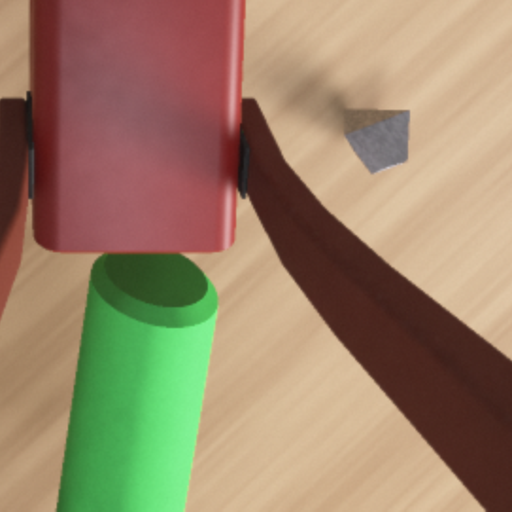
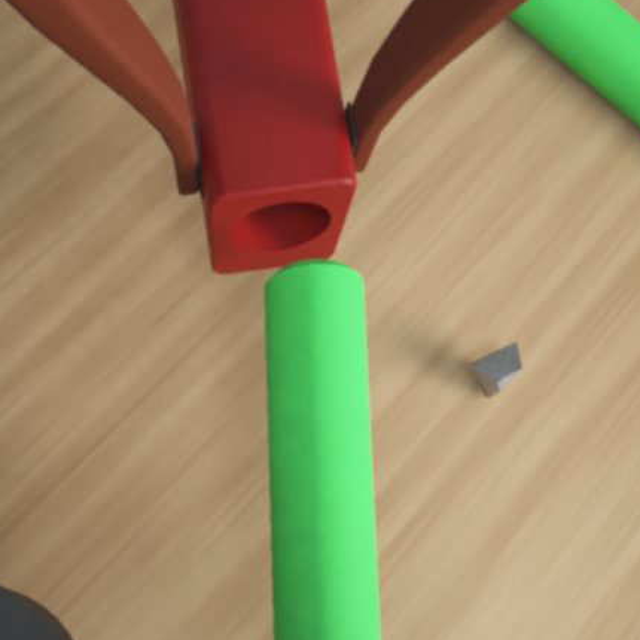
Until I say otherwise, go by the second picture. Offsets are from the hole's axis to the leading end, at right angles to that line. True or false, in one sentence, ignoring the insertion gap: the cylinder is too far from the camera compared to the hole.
False, it is not too far from the camera.

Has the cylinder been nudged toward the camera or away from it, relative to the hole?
Toward it

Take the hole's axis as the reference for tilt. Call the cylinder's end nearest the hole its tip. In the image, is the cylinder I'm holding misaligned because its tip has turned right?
Yes

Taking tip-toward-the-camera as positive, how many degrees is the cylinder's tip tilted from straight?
-3 degrees

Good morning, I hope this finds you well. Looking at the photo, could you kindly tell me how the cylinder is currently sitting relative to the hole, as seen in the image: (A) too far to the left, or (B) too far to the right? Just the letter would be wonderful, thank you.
B

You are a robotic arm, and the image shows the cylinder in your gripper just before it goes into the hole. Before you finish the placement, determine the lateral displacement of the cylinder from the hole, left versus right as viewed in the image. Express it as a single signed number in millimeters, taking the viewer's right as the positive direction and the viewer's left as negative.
+5.3 mm

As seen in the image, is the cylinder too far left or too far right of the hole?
Too far right
